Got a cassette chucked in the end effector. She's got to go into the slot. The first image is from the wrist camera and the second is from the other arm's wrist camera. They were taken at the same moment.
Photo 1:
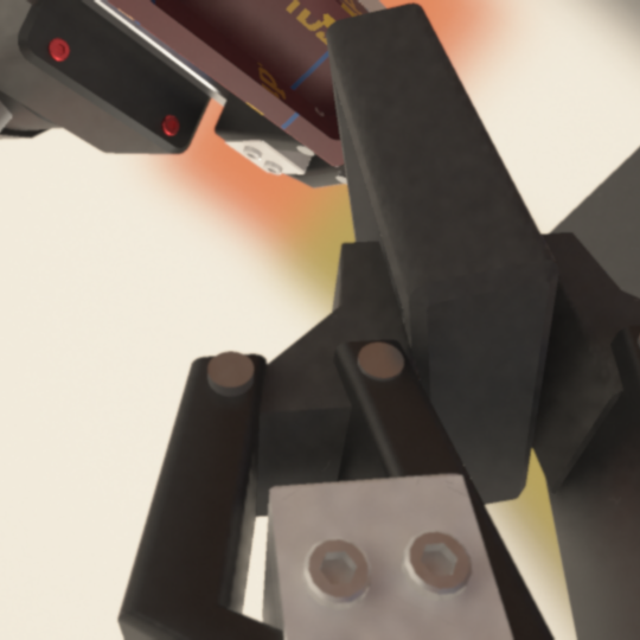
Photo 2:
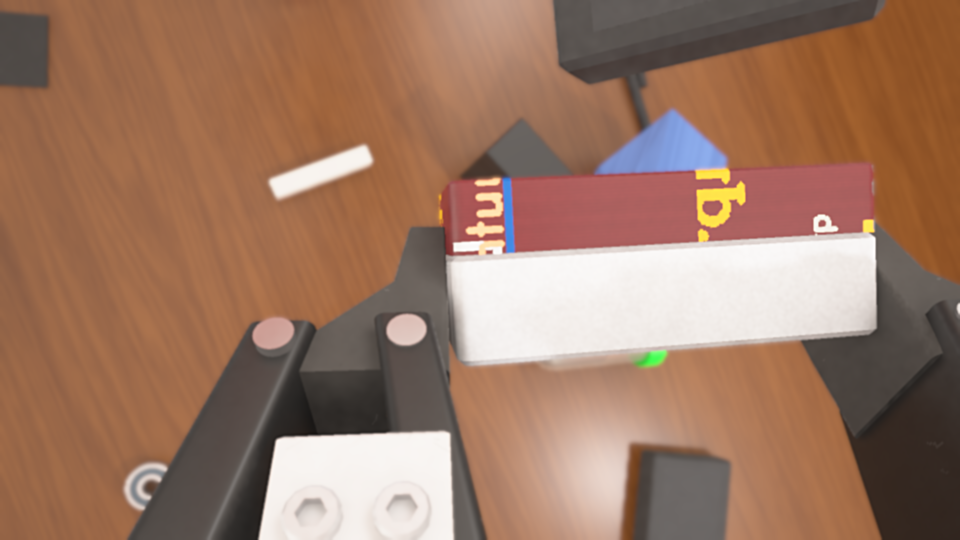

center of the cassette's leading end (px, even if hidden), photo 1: (384, 142)
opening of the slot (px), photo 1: (279, 46)
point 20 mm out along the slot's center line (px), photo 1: (293, 111)
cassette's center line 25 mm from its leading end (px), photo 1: (418, 240)
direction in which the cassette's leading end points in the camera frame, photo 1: [-0.09, -0.74, 0.66]
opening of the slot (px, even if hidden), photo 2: (636, 180)
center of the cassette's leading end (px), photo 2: (710, 47)
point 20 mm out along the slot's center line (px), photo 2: (631, 47)
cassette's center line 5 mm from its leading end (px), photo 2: (707, 17)
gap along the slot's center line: 22 mm
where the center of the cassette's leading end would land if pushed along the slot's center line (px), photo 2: (715, 179)
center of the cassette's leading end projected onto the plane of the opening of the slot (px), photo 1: (360, 72)
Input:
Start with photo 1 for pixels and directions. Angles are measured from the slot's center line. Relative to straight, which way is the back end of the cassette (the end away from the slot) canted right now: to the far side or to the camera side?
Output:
Camera side
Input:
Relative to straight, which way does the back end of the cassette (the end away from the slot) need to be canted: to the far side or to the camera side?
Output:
Far side
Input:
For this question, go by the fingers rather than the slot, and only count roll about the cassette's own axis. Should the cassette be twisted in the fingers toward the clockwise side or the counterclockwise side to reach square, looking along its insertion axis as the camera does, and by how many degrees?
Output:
the clockwise side, 12.8 degrees
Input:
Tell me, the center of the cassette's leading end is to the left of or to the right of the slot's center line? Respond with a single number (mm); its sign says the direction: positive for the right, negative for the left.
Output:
+13
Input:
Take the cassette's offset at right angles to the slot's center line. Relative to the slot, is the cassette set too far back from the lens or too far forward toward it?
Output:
Too far back from the lens, 11 mm.
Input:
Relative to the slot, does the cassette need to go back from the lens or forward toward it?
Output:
Forward toward the lens, 11 mm.
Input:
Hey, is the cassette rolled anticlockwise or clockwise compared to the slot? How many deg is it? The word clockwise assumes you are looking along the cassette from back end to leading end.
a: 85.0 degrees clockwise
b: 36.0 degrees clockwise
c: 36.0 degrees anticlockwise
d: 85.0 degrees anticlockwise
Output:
b
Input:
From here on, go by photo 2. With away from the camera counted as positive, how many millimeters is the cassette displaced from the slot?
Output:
12 mm
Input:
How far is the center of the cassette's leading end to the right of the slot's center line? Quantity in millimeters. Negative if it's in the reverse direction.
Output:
+12
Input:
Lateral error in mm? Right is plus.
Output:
12 mm
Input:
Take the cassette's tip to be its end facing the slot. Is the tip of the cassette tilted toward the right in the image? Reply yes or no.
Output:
yes
